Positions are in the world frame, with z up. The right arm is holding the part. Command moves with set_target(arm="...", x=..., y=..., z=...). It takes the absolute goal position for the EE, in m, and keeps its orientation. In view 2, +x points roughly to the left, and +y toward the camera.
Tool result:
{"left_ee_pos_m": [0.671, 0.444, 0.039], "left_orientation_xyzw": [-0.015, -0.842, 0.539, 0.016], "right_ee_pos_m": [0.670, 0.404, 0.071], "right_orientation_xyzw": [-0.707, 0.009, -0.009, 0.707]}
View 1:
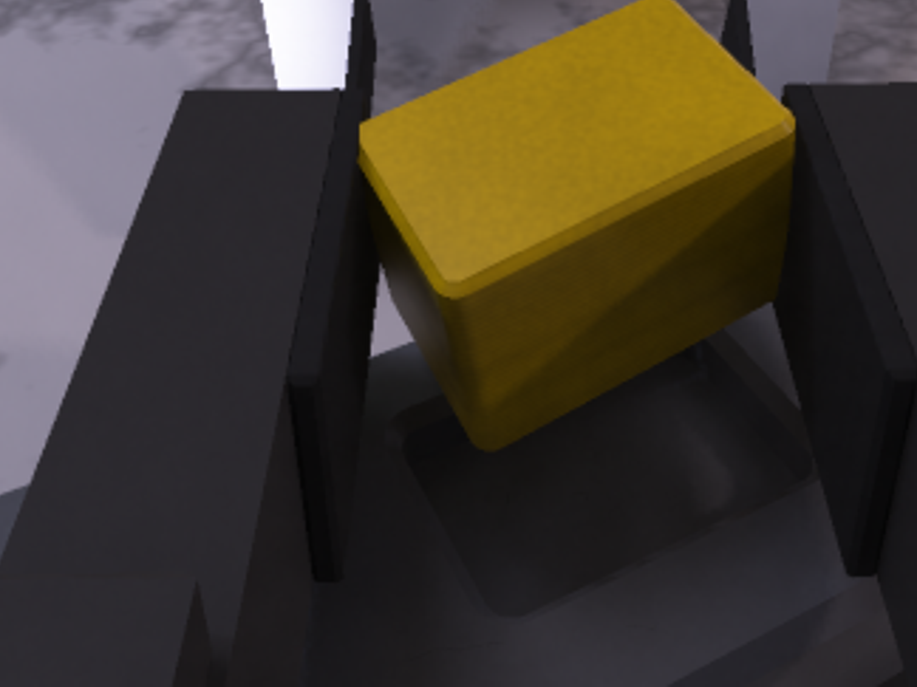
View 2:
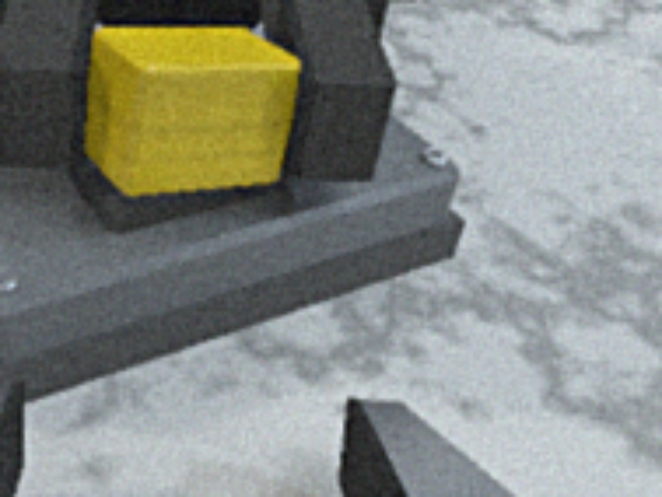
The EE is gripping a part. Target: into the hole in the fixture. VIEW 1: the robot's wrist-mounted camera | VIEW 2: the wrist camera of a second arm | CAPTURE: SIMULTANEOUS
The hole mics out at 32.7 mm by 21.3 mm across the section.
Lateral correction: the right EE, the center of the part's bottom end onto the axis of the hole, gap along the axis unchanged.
set_target(arm="right", x=0.671, y=0.395, z=0.071)
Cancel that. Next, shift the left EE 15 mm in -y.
set_target(arm="left", x=0.671, y=0.429, z=0.039)
